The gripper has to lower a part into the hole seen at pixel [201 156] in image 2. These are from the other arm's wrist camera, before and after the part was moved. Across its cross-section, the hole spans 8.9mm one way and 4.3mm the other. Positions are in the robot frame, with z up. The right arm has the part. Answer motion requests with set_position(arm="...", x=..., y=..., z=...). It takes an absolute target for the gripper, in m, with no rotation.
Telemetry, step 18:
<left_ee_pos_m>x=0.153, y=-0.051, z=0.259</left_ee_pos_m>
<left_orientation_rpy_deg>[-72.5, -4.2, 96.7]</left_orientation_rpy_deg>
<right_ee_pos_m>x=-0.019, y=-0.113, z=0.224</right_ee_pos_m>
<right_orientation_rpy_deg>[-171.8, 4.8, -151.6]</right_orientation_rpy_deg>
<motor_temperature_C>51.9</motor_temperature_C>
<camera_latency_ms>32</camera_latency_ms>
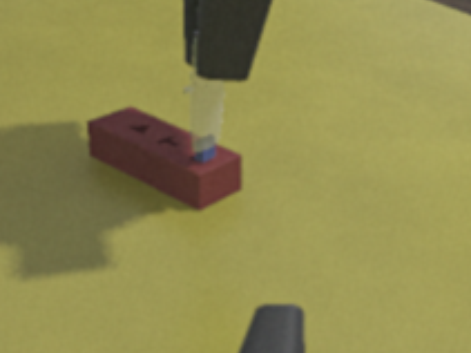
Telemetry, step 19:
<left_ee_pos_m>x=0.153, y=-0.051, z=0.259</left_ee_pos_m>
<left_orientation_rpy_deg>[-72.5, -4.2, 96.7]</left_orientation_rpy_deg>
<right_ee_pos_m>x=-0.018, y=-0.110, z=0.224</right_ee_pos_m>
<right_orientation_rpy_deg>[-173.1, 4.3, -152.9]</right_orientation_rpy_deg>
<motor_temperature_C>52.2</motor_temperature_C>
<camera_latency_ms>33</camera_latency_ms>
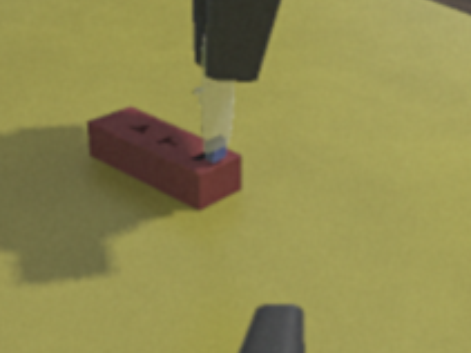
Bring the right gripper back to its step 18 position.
set_position(arm="right", x=-0.019, y=-0.113, z=0.224)
